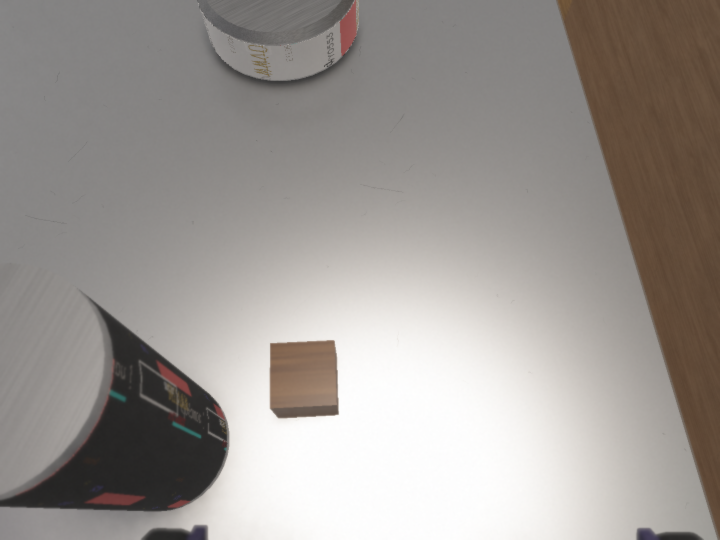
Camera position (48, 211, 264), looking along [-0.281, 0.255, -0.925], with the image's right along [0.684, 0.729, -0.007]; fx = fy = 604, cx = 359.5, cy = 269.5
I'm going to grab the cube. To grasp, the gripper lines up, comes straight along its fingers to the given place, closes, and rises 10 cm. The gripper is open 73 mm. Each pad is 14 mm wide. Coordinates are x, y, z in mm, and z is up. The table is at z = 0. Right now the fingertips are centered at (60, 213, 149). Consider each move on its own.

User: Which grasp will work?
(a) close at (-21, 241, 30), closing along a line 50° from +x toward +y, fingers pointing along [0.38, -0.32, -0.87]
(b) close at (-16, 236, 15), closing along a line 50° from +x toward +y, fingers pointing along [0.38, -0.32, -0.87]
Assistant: (b)

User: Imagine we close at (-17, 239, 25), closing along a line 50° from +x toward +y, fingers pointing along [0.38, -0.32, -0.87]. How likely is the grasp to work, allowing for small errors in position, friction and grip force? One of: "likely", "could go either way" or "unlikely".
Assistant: could go either way

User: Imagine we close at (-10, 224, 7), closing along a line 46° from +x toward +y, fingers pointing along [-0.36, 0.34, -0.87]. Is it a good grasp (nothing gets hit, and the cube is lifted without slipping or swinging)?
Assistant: No
